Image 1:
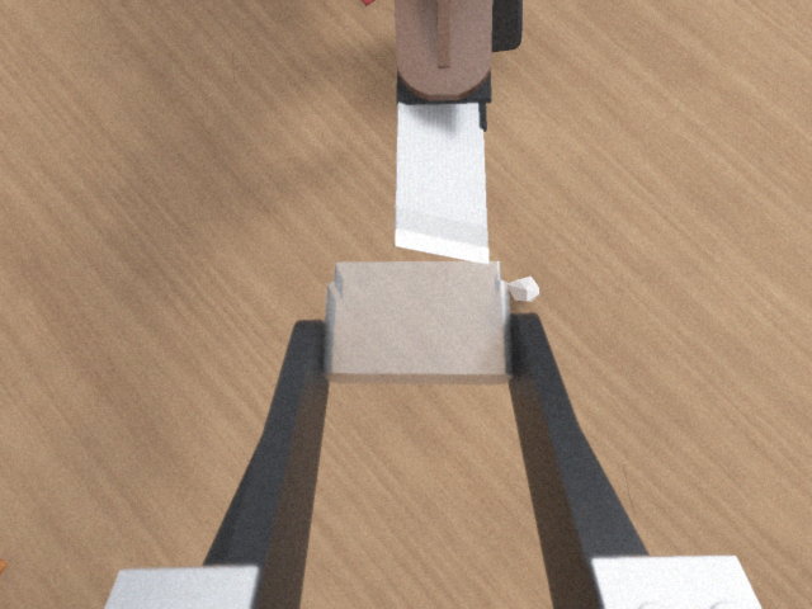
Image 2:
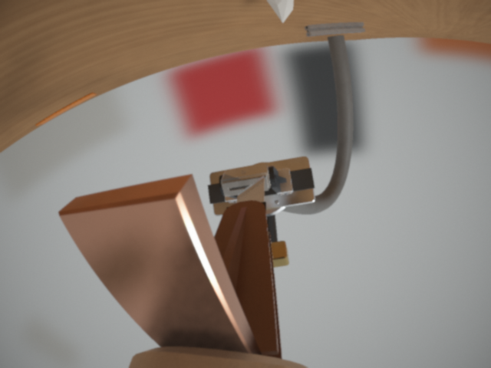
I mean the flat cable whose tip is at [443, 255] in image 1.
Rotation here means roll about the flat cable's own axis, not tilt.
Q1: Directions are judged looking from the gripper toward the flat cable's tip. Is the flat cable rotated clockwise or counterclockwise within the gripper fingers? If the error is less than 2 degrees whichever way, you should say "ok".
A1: counterclockwise
